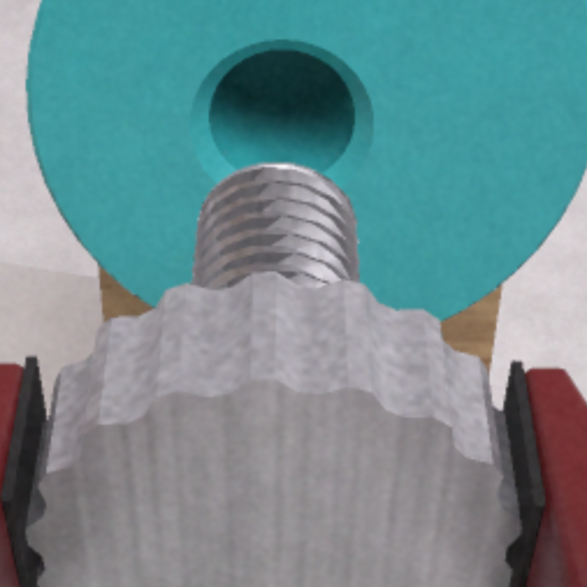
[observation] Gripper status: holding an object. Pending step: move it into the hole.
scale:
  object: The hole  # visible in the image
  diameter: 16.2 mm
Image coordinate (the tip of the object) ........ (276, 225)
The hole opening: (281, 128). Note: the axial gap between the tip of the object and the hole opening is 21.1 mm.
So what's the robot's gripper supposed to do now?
Tilt the object's back end 5.3° to the near side, pivoting on its tip. Shift the object 0.7 mm to the far side. Then guide it straight in.
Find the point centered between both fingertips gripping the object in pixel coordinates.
(273, 432)
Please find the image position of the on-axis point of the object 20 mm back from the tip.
(275, 364)
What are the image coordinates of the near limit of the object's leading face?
(276, 163)
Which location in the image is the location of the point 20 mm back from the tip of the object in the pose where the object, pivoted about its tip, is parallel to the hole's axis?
(274, 348)
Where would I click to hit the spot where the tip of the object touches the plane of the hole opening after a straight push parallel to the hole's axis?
(277, 121)
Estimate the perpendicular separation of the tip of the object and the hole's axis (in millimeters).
0.9
